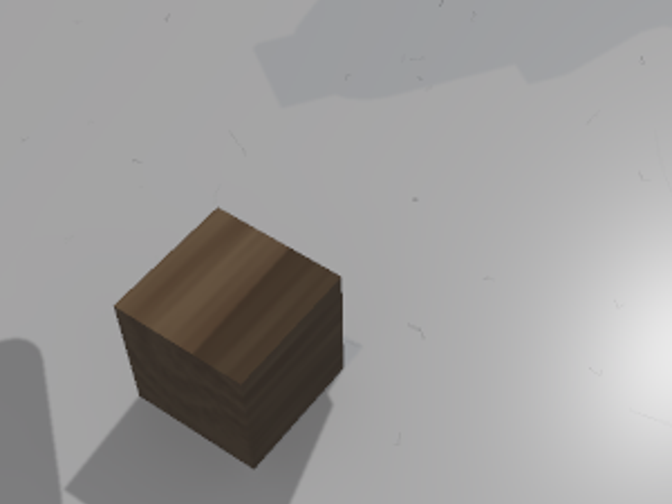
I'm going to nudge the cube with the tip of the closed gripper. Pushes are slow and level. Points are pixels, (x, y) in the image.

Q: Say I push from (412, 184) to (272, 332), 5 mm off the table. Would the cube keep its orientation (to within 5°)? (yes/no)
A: yes
